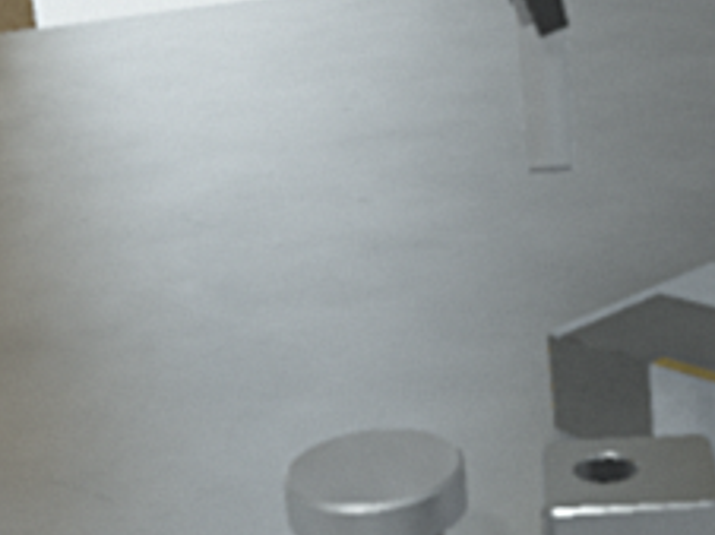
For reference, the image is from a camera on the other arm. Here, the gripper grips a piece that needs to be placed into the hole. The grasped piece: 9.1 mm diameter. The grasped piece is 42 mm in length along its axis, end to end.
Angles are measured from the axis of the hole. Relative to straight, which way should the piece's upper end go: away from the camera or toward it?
Its upper end should go toward the camera.
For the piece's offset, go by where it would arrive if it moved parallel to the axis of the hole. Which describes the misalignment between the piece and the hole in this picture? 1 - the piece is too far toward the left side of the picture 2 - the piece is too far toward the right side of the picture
1
